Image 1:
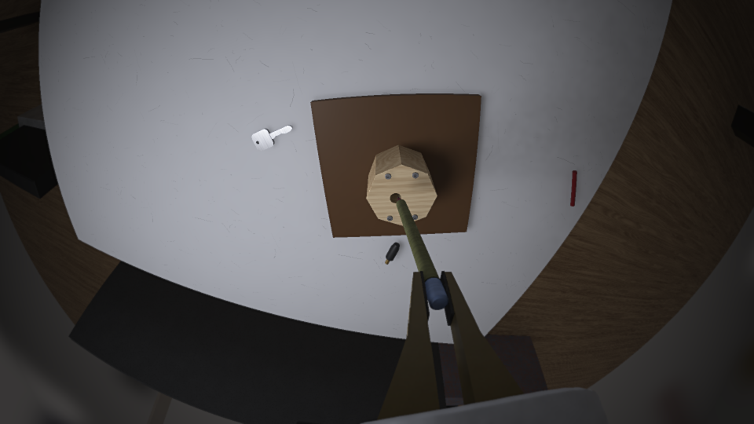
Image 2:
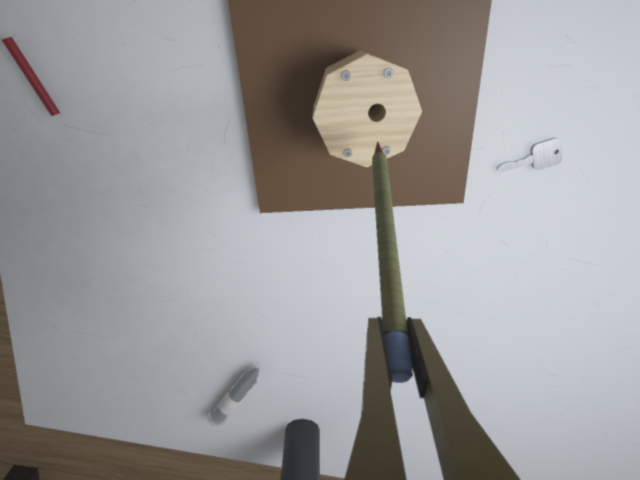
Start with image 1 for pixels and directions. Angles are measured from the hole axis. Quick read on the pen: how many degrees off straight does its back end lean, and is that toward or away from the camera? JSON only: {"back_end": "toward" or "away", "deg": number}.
{"back_end": "toward", "deg": 13}
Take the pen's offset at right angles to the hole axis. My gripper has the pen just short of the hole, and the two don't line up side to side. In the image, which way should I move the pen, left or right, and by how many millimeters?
Left, 3 mm
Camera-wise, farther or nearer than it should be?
Nearer
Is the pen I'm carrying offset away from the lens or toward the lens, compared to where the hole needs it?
It's offset toward the lens.
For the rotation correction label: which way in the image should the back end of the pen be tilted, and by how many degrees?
Left, 5°
